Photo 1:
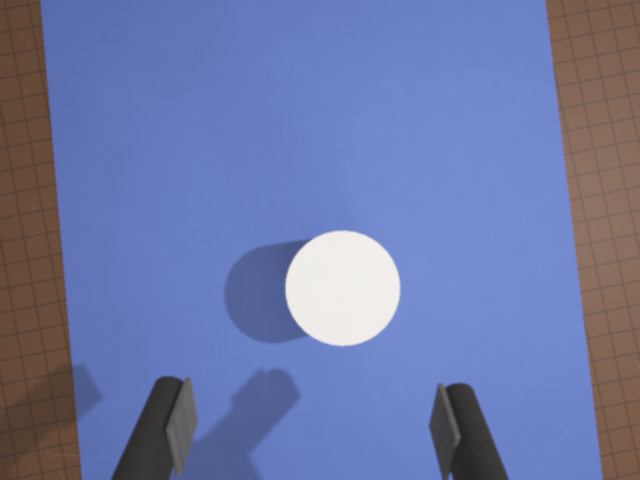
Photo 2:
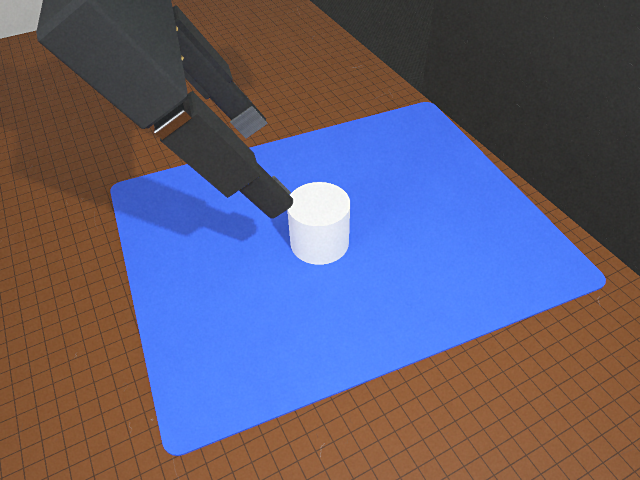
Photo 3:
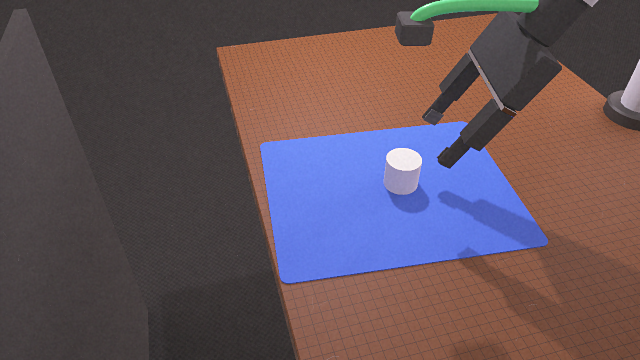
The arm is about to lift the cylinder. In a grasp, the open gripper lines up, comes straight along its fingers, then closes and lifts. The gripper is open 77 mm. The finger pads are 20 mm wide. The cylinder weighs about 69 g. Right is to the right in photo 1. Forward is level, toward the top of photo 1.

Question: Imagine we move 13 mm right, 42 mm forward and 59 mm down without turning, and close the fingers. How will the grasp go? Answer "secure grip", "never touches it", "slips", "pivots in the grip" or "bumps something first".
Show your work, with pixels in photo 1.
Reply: Open fingertips: [259, 262] and [424, 267]
Their height above the table: 22 mm
Way in: clear.
The fingers overlap it by 30 mm from their tips.
Width at the pads: 46 mm
Once gripped, the pads press on it head-on.
Weight: about 69 g
Center of mass: [340, 284]
The pads can hold that.
Answer: secure grip
